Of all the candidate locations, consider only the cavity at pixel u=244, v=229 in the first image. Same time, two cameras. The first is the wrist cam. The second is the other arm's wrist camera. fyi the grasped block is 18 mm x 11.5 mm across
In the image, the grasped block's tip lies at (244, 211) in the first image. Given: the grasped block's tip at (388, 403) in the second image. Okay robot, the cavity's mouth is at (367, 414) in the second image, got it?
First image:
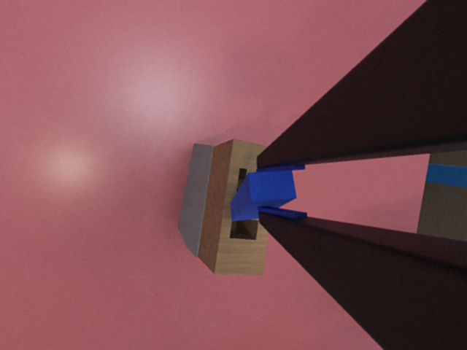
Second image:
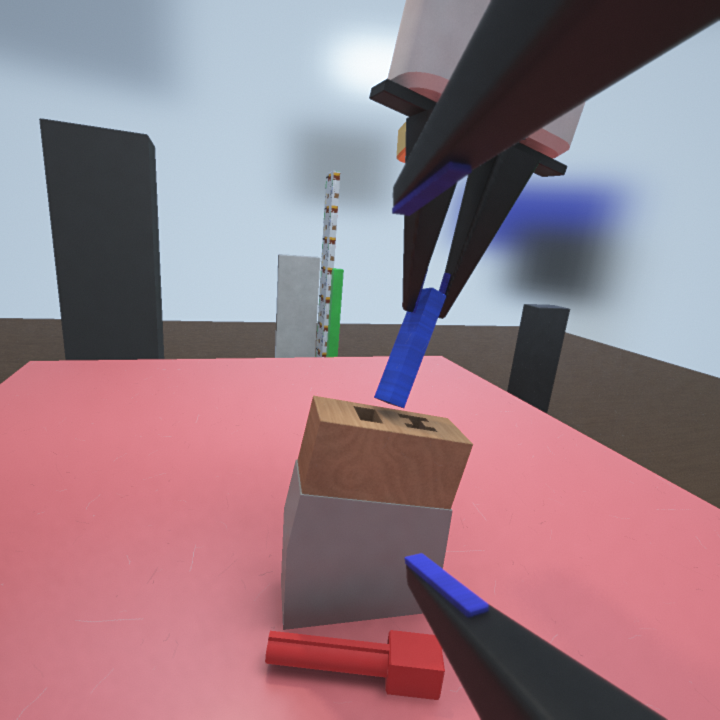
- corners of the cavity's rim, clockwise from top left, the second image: (353, 406), (374, 409), (383, 423), (360, 420)
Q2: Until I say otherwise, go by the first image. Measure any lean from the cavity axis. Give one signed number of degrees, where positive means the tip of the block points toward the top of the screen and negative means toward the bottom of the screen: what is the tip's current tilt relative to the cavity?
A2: -8.3
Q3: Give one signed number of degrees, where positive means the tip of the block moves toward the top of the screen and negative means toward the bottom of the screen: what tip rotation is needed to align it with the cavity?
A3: 8.3
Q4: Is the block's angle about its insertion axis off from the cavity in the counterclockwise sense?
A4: Yes.
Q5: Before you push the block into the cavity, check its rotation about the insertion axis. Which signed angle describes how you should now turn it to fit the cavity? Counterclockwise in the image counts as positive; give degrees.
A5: -10.7°
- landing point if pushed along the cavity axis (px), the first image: (239, 210)
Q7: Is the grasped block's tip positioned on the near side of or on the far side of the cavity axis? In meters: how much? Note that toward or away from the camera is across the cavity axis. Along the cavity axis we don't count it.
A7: 0.008 m to the near side
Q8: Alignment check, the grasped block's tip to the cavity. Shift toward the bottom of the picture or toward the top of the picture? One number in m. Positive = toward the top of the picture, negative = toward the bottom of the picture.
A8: -0.011
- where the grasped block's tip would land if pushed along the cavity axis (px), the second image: (385, 414)
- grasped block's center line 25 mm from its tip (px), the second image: (403, 364)
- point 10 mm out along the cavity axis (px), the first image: (250, 231)
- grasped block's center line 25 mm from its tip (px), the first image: (250, 205)
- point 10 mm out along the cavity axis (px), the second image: (372, 398)
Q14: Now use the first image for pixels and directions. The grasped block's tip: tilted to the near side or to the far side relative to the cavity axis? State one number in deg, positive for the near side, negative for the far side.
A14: -19.4
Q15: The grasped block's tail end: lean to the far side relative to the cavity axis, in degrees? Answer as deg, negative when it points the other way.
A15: -19.4
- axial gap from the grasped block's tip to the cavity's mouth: 0.007 m
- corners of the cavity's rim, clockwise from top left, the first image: (232, 217), (258, 220), (256, 240), (229, 238)
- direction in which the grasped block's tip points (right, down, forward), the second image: [-0.36, 0.92, -0.12]
